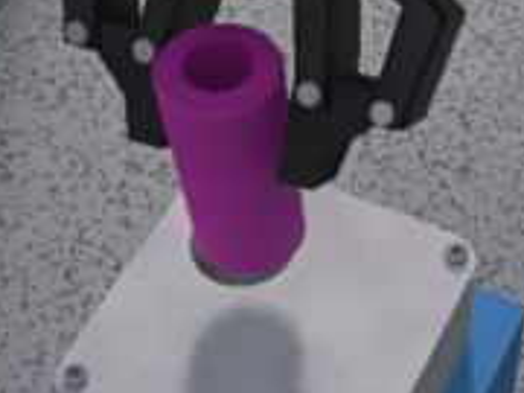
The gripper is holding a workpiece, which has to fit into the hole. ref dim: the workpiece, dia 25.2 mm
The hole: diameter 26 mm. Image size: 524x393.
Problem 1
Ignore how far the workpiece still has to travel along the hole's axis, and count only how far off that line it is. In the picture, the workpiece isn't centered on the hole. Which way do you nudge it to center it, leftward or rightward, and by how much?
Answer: Leftward, 2 mm

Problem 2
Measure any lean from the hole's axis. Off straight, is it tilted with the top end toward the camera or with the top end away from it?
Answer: Top away

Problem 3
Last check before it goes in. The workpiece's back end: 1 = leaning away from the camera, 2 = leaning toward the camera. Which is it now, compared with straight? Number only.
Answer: 1

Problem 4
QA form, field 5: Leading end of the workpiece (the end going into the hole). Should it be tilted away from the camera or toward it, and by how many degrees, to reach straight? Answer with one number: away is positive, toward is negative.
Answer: 2°

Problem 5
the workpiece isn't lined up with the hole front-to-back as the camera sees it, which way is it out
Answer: forward, toward the camera

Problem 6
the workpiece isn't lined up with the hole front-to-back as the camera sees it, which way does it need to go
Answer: back, away from the camera

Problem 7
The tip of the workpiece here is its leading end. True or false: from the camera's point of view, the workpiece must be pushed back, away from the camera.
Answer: True
